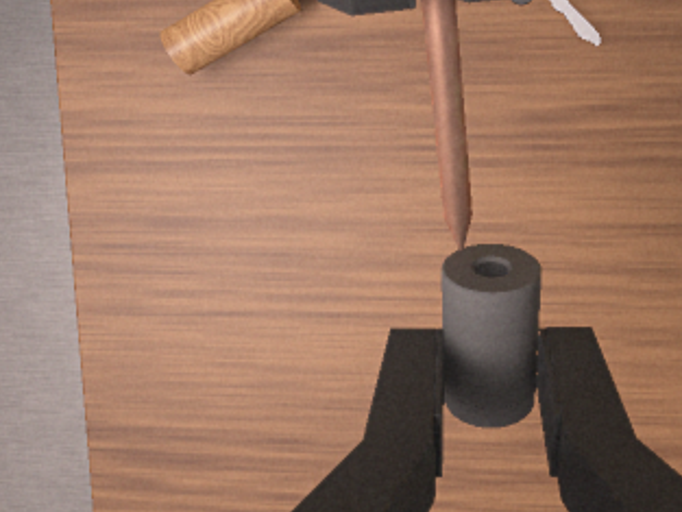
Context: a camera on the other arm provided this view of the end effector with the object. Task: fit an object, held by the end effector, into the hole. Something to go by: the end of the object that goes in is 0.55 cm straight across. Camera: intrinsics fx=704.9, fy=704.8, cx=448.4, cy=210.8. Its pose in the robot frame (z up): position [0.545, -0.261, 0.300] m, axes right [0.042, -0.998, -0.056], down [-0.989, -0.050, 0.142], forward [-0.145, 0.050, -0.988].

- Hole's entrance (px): (491, 266)
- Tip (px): (461, 249)
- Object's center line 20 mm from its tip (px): (453, 160)
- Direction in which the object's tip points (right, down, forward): [0.08, 0.83, 0.56]
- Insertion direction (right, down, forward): [0.01, 0.90, 0.44]
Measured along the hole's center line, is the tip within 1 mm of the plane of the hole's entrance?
Yes
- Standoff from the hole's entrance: 0.2 mm
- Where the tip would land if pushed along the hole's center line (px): (461, 250)
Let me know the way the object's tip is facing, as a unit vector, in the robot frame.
[-0.89, -0.10, -0.44]
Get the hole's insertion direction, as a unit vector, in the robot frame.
[-0.95, -0.04, -0.31]
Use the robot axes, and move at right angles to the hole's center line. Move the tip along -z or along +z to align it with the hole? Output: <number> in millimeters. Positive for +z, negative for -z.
5.7
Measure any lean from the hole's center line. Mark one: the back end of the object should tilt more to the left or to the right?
right
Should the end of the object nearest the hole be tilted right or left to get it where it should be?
left
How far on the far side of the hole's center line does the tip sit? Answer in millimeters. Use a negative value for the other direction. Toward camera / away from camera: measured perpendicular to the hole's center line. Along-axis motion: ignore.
6.1
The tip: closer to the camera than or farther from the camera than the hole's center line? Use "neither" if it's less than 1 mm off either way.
Farther
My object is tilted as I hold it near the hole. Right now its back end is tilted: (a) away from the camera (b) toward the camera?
b
